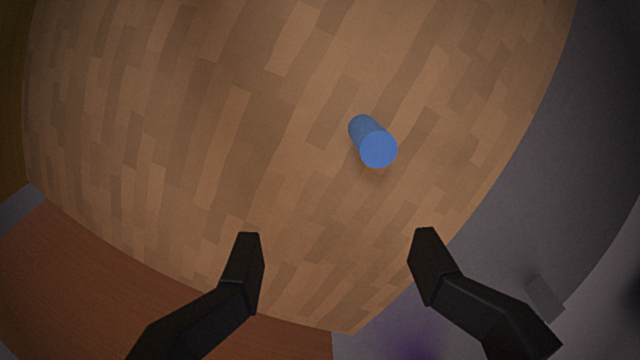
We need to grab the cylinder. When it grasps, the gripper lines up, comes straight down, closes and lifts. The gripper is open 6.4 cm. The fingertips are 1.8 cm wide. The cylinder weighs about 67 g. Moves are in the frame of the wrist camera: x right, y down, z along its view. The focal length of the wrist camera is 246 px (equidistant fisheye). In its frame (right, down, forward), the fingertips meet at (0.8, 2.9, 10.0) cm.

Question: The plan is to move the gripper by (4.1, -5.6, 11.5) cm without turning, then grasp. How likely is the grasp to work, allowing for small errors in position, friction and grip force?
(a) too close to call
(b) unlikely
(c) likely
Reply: c

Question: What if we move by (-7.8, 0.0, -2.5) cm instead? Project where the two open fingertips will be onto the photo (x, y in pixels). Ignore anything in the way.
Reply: (92, 246) and (210, 263)

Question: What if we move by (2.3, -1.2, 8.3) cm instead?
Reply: (318, 203) and (401, 201)
